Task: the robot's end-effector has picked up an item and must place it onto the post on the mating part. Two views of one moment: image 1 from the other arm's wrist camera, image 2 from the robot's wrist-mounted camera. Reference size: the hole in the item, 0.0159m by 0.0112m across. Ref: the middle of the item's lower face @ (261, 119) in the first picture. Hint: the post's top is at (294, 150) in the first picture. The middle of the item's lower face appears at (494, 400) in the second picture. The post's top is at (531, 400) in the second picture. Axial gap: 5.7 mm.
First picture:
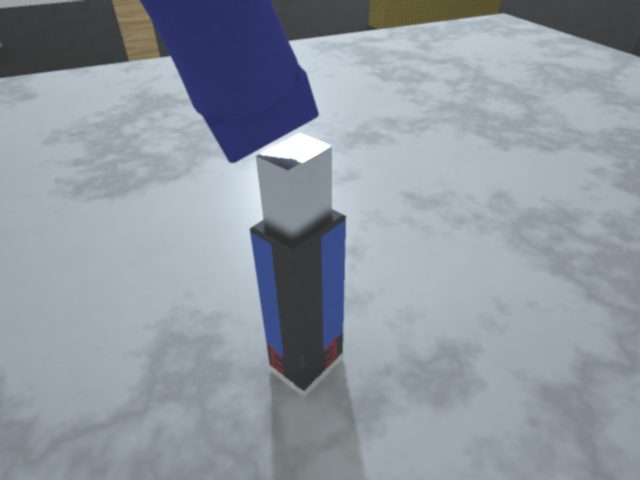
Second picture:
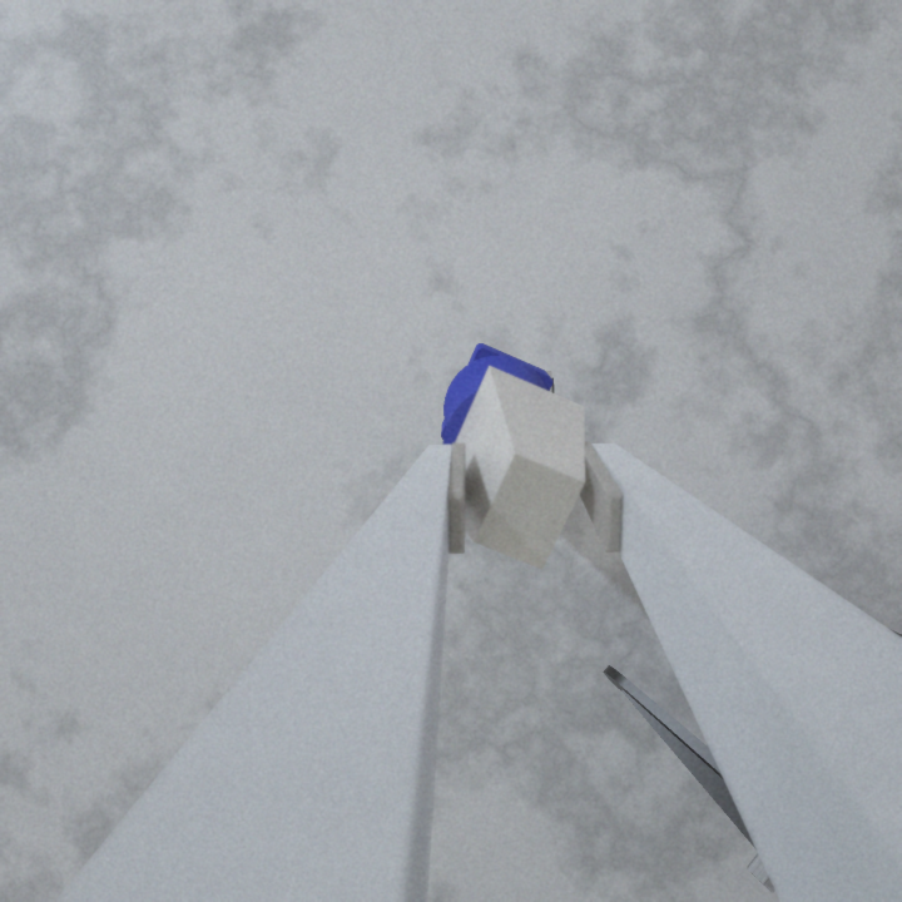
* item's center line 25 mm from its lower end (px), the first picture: (218, 23)
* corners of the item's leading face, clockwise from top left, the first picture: (206, 121), (288, 77), (321, 116), (231, 166)
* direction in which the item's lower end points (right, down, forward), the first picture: [0.24, 0.54, 0.81]
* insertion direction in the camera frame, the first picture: [0.02, 0.77, 0.63]
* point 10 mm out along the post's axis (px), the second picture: (534, 392)
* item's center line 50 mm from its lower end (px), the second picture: (508, 447)
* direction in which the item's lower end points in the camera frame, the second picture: [-0.03, -0.24, 0.97]
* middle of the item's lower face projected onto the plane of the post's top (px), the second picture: (493, 404)
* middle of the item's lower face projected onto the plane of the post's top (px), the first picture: (263, 140)
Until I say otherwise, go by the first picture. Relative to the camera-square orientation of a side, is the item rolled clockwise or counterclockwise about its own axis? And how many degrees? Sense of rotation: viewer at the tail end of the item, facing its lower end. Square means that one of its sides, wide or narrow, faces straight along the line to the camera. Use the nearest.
counterclockwise, 7 degrees
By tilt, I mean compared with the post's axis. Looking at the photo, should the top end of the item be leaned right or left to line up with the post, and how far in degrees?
Right, 14°
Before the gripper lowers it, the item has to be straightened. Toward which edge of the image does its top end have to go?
Right
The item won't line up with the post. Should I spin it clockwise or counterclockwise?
Spin it 24° counterclockwise.
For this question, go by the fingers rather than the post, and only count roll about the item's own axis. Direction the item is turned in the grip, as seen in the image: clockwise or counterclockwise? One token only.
clockwise
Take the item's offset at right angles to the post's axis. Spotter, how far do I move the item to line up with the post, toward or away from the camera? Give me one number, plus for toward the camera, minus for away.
+7 mm
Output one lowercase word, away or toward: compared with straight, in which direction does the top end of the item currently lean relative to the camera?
toward
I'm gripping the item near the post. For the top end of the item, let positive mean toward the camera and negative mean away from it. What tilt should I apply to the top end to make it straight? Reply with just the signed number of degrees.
-16
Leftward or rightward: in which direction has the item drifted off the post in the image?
Leftward
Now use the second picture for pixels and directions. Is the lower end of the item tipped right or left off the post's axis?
left
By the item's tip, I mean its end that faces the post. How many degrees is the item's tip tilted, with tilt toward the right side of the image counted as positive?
-2°
